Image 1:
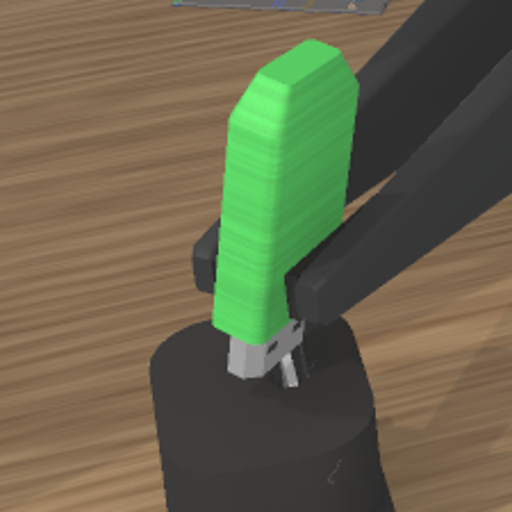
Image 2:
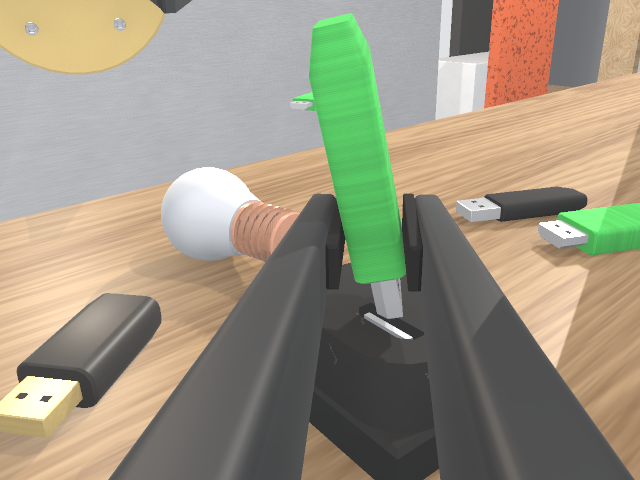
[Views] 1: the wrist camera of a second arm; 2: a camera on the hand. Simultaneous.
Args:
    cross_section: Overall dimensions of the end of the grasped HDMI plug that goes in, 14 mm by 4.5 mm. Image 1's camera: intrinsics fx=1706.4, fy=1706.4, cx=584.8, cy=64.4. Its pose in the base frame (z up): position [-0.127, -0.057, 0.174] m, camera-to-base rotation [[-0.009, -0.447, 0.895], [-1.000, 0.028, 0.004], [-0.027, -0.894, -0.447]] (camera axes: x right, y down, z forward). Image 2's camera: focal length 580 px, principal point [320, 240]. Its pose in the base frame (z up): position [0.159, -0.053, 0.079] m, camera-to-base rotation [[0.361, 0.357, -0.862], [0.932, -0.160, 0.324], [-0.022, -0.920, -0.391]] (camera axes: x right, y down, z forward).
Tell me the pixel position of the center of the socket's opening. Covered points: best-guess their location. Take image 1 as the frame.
[287, 357]
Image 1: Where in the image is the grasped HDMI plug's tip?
[269, 353]
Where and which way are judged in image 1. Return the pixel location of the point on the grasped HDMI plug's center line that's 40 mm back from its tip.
[294, 118]
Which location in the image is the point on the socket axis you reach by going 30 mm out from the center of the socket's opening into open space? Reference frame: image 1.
[264, 180]
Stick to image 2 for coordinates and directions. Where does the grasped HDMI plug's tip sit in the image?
[389, 298]
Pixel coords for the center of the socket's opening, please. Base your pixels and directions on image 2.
[387, 321]
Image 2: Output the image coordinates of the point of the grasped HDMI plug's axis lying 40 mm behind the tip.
[345, 79]
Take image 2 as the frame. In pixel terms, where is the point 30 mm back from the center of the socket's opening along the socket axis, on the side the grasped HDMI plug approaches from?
[392, 158]
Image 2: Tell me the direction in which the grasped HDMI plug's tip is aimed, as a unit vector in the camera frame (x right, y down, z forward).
[0.22, 0.89, 0.41]
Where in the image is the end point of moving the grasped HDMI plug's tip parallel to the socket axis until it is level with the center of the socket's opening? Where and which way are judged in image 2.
[389, 312]
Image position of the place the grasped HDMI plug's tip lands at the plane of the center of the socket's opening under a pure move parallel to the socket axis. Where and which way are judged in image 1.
[271, 369]
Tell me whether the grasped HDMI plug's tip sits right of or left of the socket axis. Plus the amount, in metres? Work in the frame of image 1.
left, 0.0024 m
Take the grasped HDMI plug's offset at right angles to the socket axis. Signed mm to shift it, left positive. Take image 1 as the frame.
-2.4 mm
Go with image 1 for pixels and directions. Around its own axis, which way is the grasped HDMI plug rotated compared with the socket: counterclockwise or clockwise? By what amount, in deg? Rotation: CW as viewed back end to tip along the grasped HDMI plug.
clockwise, 42.9°
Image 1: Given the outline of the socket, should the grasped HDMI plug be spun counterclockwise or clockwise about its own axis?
counterclockwise
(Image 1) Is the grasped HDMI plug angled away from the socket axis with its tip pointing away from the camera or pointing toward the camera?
away
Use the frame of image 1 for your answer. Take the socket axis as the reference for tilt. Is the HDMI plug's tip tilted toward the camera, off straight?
No.
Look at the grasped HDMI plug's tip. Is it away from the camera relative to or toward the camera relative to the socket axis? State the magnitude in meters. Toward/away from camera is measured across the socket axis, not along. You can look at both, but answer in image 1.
toward, 0.0025 m
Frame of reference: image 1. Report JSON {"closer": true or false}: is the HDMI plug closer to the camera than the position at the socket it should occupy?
{"closer": true}
